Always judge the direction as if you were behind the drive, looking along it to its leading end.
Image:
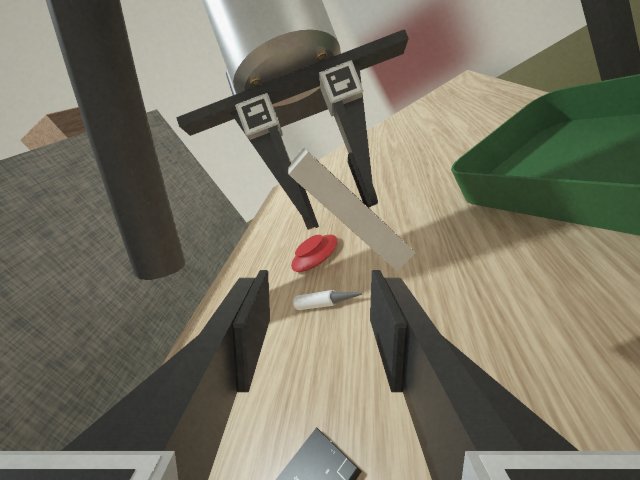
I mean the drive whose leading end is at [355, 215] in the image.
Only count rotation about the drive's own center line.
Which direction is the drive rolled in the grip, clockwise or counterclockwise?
clockwise
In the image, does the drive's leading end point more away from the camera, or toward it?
toward
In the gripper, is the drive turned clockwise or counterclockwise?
clockwise
